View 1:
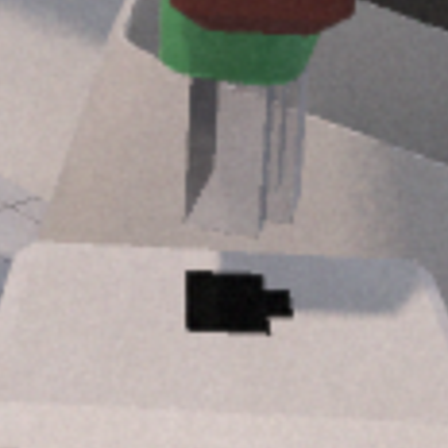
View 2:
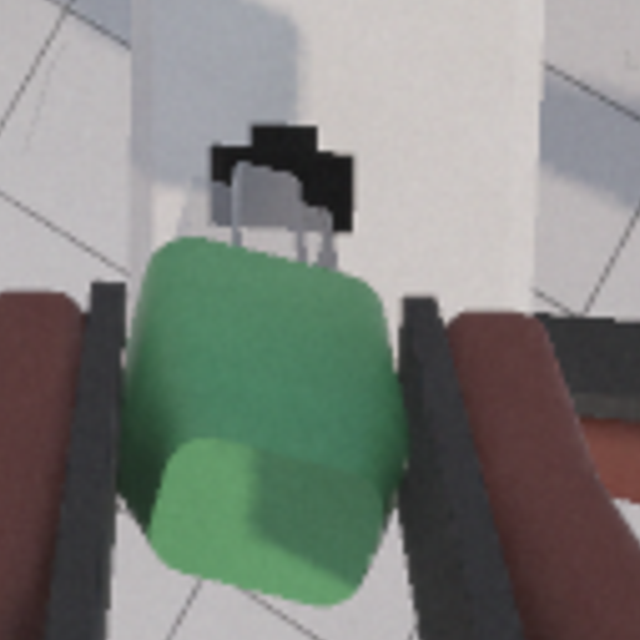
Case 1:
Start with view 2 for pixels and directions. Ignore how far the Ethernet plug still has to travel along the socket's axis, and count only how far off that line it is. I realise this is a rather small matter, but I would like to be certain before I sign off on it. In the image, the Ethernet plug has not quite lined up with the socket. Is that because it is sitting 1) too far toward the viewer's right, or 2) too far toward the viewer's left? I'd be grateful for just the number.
2
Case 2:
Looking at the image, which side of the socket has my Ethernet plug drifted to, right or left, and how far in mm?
Left, 2 mm
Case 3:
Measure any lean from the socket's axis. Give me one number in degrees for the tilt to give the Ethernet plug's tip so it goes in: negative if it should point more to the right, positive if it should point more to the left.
-6°
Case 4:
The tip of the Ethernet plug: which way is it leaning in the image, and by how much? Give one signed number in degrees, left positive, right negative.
6°
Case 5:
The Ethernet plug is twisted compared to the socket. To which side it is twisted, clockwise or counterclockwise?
Clockwise
